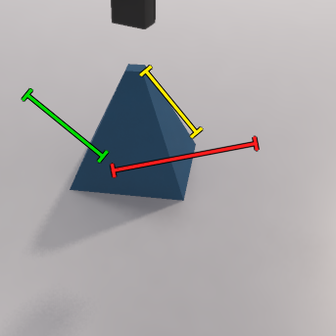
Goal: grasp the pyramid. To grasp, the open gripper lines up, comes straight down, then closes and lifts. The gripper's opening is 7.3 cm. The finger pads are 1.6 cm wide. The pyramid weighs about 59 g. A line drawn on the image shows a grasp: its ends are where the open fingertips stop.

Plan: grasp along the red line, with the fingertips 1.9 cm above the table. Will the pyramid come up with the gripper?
No
